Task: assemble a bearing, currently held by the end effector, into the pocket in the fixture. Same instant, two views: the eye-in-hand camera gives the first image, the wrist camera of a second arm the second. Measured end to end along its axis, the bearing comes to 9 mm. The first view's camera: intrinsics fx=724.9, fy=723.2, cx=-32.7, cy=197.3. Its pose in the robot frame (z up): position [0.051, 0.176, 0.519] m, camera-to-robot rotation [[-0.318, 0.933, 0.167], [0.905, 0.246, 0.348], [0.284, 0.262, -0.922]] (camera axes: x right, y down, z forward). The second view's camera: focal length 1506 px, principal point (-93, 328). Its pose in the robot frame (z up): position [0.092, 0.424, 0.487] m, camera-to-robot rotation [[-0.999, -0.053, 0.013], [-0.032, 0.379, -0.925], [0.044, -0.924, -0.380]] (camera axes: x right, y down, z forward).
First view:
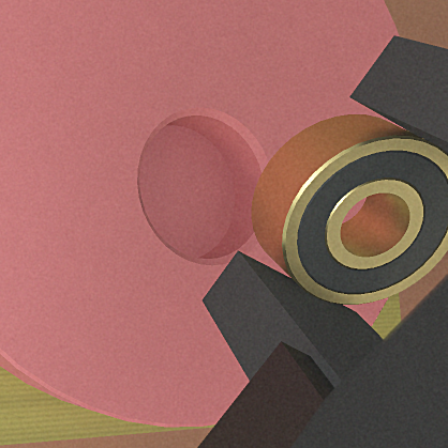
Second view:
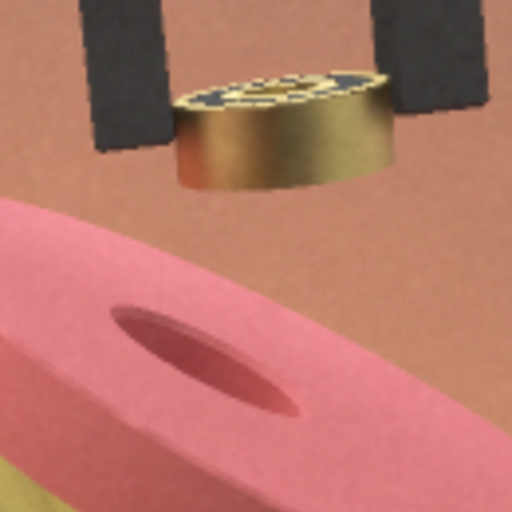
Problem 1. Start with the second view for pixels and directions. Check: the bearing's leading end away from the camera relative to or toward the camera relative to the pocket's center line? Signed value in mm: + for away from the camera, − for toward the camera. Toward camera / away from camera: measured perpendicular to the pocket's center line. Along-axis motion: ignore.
-5.0

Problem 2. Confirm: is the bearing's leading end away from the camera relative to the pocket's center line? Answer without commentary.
No

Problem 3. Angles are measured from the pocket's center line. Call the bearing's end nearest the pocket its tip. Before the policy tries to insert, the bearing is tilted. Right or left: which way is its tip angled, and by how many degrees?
Right, 32 degrees

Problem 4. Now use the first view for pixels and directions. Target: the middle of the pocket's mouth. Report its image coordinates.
(207, 185)

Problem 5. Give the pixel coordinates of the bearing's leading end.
(335, 197)

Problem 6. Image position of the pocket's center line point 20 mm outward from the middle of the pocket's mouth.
(292, 166)

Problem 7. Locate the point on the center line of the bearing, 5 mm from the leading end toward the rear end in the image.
(356, 212)

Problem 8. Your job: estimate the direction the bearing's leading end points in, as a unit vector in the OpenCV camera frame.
[-0.09, -0.40, 0.91]

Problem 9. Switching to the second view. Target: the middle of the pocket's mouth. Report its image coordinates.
(211, 359)

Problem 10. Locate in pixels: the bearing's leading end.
(285, 170)

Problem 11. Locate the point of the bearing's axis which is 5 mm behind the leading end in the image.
(281, 126)

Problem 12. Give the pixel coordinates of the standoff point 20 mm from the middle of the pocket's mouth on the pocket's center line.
(290, 212)

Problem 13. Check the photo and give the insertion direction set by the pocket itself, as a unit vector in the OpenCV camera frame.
[-0.41, 0.87, 0.28]

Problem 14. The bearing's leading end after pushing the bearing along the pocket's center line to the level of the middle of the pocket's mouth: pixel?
(186, 356)

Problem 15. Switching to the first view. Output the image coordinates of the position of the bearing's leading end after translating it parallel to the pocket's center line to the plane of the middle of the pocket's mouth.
(223, 214)

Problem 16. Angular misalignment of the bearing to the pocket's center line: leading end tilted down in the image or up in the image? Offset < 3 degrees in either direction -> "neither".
Up

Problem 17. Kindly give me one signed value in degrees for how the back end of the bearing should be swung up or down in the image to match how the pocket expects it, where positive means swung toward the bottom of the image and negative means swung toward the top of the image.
-28°
